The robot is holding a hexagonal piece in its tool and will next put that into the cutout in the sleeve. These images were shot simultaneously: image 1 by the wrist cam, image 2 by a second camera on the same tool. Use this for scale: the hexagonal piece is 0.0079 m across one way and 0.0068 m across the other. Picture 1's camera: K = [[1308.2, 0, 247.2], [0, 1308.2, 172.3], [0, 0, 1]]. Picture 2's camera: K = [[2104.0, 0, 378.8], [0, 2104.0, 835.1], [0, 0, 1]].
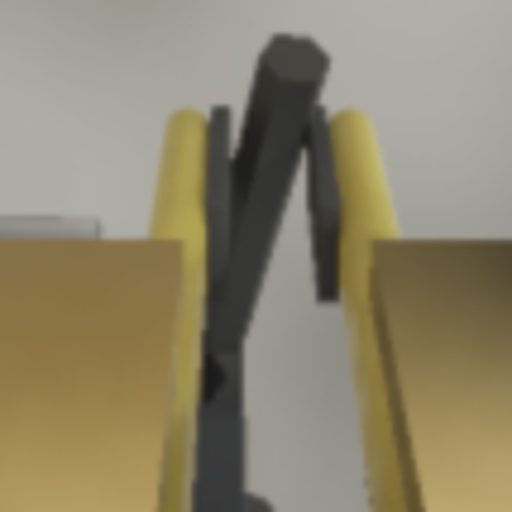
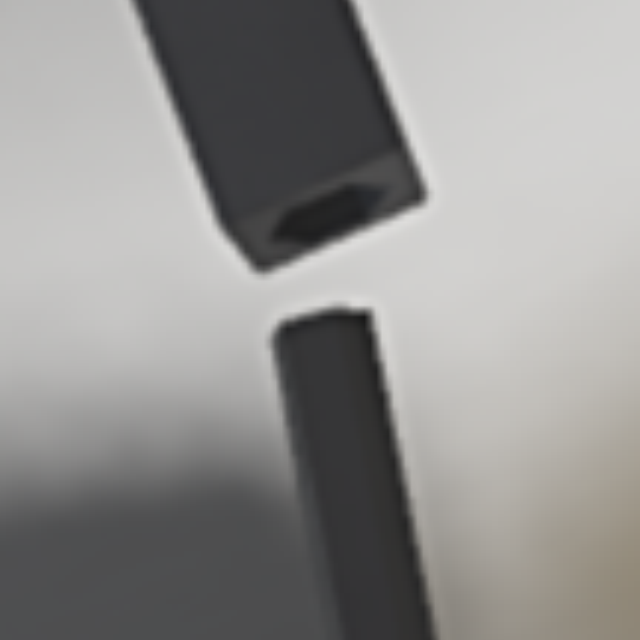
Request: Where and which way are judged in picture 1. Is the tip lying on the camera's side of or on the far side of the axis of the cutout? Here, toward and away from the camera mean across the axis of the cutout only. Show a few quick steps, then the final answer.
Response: Picture 1: tip at x=218, y=333, cutout at x=193, y=376
Picture 2: tip at x=320, y=323, cutout at x=328, y=216
Let g be the gap along the axis, d the offset away from picture 1's camera, and s the offset to the right in picture 1
s ≈ 3.7 mm
In picture 1 it looks 5.5 mm out along the axis: 0.54 g + 0.84 d - 0.02 s = 5.5
In picture 2 it looks 6.6 mm out along the axis: 0.94 g + 0.34 d + 0.04 s = 6.6
Solving: g = 5.8 mm, d = 2.9 mm
Final answer: Far side

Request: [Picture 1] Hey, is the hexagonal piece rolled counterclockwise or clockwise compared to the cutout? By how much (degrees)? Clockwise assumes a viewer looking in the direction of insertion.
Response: 5 degrees counterclockwise

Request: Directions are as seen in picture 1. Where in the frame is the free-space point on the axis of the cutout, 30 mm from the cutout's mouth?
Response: x=185, y=236

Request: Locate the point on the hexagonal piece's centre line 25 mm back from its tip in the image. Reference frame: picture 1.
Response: x=251, y=215

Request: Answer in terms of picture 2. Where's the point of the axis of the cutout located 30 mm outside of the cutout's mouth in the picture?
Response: x=482, y=613

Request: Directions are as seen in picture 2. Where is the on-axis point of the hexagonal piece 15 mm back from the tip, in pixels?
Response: x=360, y=528

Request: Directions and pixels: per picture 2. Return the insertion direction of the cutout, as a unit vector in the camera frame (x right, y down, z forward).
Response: [-0.35, -0.93, 0.07]

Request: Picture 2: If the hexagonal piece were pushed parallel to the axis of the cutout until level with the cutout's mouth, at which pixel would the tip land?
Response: x=291, y=248

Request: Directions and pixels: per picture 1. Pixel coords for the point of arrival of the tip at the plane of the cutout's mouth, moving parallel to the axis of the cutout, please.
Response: x=219, y=357

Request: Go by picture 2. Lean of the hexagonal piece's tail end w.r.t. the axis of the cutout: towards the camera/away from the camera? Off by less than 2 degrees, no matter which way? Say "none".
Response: none
